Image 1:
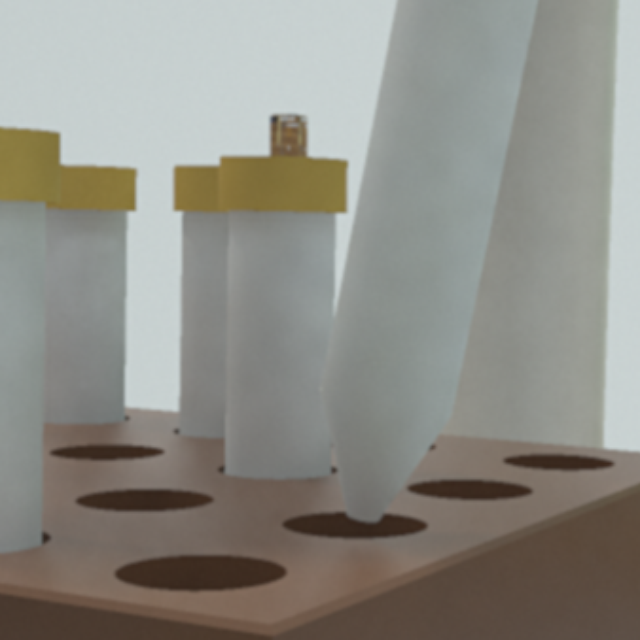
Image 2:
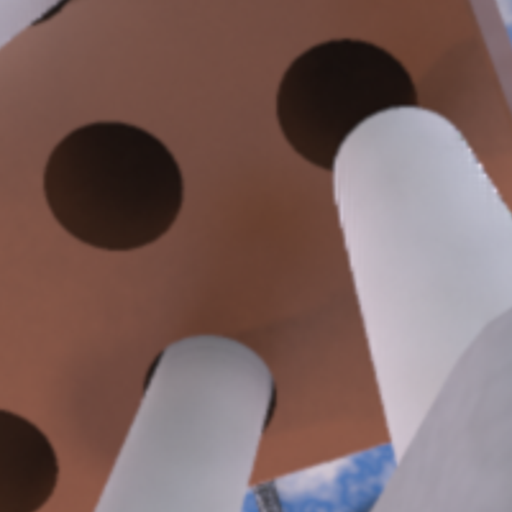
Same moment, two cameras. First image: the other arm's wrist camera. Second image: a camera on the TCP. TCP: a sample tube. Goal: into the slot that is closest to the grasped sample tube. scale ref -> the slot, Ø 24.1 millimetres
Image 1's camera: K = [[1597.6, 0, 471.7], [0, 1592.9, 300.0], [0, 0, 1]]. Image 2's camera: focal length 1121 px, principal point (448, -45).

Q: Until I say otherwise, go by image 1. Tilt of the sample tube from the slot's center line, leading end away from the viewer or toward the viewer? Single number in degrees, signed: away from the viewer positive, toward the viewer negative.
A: 5.3

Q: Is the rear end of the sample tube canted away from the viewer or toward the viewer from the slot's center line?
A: Toward

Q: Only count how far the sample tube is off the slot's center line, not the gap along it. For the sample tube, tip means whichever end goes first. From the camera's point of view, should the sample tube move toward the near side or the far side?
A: Toward the far side.

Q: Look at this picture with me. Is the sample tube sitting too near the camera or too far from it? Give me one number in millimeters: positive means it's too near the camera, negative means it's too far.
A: +8 mm
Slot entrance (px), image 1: (355, 524)
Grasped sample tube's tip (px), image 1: (363, 516)
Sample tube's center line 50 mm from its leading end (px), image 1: (424, 212)
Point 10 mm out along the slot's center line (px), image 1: (356, 464)
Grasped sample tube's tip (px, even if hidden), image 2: (387, 136)
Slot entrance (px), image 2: (347, 106)
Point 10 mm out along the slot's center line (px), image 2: (341, 129)
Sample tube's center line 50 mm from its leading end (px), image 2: (438, 260)
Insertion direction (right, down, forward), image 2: [0.00, -0.23, 0.97]
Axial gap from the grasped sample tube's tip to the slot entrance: 3 mm
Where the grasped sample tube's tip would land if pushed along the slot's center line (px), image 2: (388, 130)
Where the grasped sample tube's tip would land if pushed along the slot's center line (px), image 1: (362, 534)

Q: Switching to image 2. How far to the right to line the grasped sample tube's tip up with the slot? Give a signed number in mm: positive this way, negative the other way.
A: -8

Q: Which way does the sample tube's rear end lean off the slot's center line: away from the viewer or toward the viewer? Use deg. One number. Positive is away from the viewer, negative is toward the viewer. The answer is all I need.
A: -6.2

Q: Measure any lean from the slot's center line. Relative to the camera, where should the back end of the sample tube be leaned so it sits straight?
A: Away from the camera
